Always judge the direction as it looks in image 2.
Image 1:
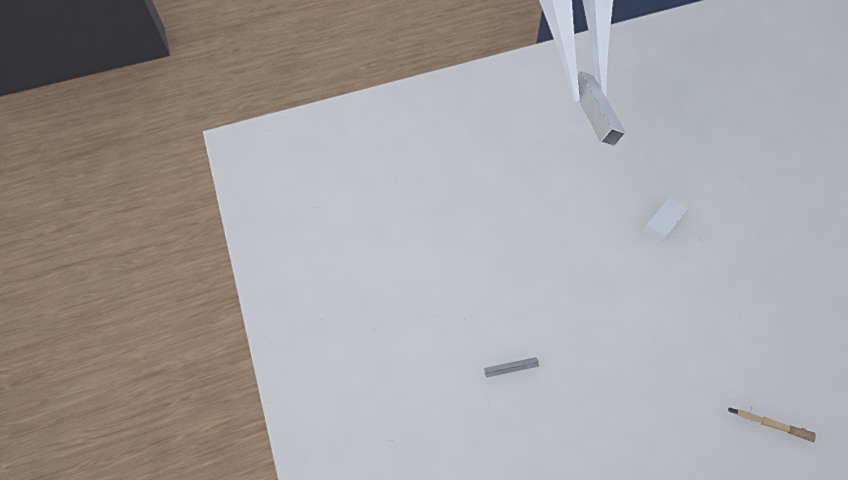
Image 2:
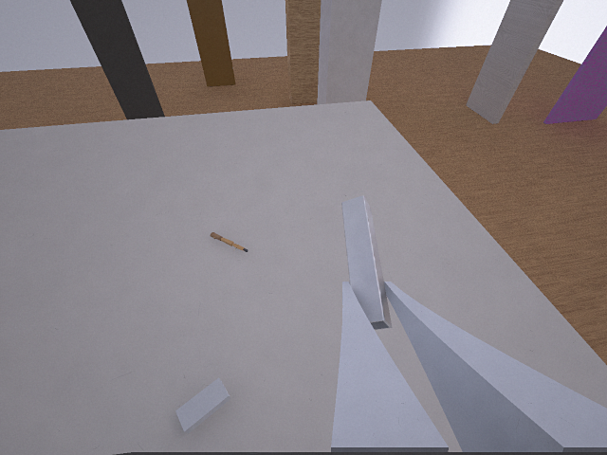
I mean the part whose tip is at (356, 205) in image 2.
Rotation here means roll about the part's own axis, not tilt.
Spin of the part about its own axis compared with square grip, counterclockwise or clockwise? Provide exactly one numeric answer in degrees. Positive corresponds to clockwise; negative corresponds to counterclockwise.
-28
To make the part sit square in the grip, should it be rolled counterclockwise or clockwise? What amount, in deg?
clockwise, 28 deg
